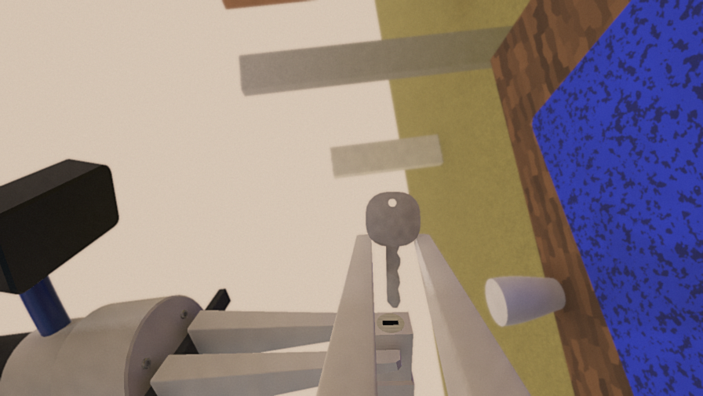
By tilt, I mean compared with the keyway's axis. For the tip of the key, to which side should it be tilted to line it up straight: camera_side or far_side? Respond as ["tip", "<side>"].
["tip", "far_side"]
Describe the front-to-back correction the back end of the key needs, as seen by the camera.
Leaning toward the camera
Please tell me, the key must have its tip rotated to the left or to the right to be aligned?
To the left.
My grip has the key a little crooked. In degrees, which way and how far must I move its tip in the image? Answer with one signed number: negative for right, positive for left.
3°
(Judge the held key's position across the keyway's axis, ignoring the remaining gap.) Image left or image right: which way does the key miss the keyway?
Image right
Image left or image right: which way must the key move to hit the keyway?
Image left
